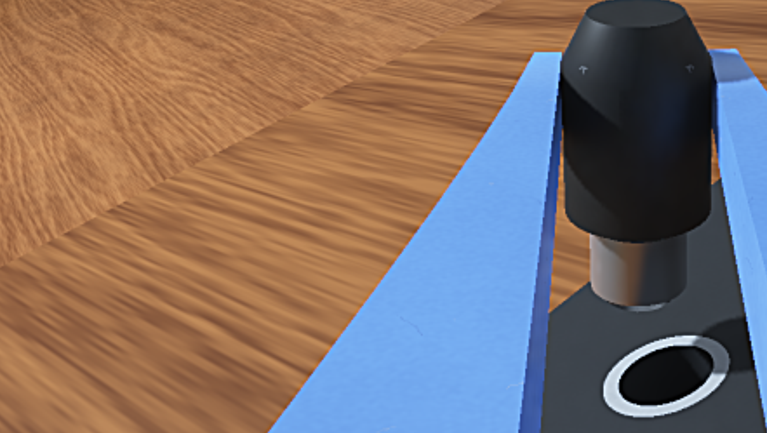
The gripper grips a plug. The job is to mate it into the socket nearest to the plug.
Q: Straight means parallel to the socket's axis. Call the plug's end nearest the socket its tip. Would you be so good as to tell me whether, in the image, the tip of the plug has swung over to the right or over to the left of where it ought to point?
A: It has swung 15° over to the left.

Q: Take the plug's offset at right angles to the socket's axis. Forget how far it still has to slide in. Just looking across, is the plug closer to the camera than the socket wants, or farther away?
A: farther away

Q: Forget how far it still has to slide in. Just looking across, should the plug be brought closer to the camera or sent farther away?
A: closer
